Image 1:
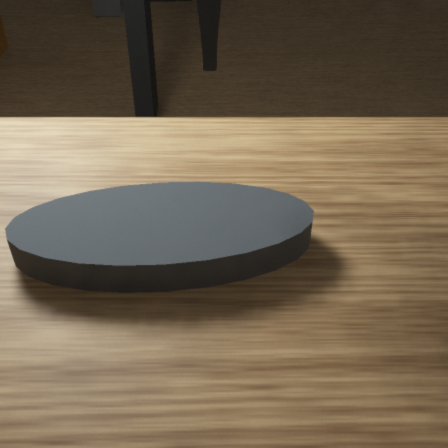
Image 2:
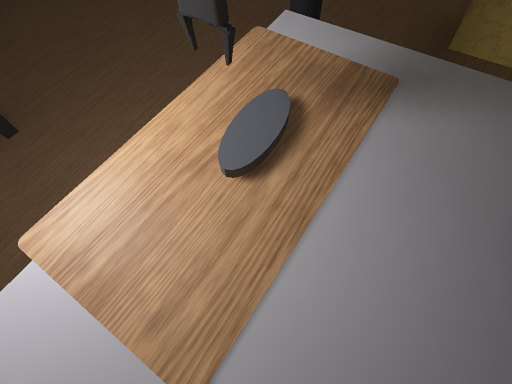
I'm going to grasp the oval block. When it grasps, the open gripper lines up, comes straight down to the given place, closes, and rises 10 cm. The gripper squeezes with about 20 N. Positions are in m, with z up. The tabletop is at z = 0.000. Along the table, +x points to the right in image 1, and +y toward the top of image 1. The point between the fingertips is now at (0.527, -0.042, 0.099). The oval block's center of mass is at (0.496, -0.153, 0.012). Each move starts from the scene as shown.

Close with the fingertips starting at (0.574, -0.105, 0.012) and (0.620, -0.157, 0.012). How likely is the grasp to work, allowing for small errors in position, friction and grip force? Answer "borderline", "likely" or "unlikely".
unlikely

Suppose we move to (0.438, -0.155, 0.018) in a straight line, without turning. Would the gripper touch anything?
Yes.

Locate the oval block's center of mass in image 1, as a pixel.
(164, 233)

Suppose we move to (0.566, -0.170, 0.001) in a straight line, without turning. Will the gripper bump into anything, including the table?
Yes.
